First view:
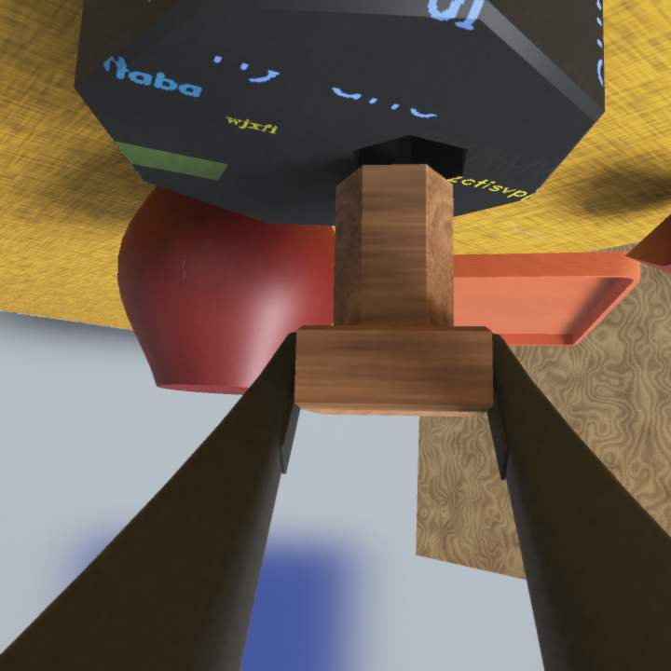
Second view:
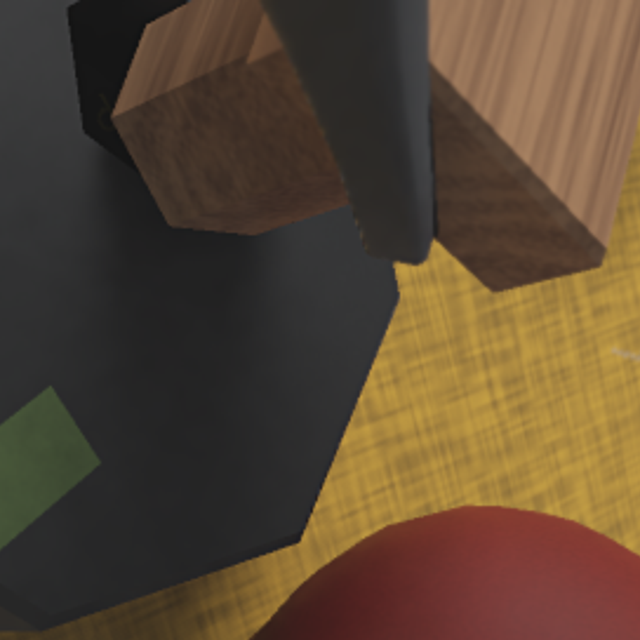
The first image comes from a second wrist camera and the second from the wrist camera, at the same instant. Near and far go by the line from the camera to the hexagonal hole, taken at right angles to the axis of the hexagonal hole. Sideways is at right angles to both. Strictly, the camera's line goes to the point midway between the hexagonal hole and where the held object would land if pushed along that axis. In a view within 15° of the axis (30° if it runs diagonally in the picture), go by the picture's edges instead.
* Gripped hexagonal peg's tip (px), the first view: [394, 185]
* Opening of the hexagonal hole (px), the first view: [409, 163]
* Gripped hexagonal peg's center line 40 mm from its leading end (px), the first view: [392, 385]
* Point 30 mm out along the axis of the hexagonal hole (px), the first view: [405, 317]
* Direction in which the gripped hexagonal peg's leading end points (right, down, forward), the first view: [0.02, -0.99, 0.15]
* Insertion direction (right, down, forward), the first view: [0.04, -0.99, 0.15]
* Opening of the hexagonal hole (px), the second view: [159, 83]
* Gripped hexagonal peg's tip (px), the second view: [202, 133]
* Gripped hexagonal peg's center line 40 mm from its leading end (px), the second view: [496, 9]
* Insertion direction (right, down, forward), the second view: [-0.72, 0.00, 0.70]
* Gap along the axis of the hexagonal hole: 2.2 mm
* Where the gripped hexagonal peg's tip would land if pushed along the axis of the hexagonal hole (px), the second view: [189, 138]
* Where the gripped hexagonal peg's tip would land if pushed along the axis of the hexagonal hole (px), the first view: [394, 175]
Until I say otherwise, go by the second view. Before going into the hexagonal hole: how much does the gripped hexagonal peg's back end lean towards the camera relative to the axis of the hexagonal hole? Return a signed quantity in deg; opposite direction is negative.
-1.3
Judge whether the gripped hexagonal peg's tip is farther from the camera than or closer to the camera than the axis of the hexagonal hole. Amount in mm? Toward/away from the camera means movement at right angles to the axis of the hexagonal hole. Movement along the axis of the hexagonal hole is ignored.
Farther, 0.8 mm
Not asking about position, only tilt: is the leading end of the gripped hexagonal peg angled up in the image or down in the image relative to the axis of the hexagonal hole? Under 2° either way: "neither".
neither
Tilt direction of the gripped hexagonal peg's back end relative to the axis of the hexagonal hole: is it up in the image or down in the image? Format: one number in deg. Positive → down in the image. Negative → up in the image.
-0.5
